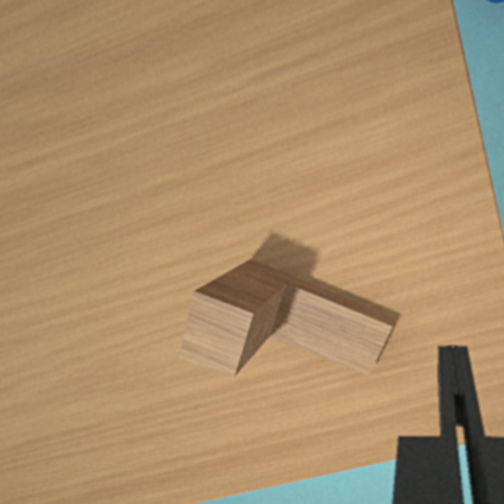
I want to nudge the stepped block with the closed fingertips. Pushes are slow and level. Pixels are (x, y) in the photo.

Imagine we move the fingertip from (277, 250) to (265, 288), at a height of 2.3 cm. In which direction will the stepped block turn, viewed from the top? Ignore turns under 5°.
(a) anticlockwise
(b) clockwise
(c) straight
a
